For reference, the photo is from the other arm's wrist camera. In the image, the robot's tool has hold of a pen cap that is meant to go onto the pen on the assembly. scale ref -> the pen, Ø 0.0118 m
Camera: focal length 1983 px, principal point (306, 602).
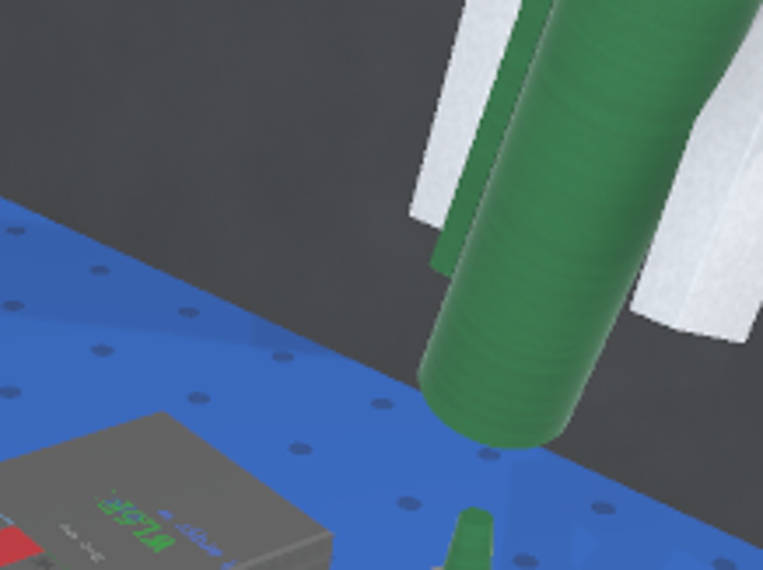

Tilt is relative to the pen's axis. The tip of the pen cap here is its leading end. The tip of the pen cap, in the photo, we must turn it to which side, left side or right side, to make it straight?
right
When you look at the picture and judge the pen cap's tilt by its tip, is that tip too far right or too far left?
The tip is too far left.
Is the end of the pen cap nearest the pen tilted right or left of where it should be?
left
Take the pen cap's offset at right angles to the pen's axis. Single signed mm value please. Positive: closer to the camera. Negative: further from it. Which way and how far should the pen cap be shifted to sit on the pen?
3.9
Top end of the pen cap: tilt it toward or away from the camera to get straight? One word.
away
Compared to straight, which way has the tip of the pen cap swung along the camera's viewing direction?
Away from the camera
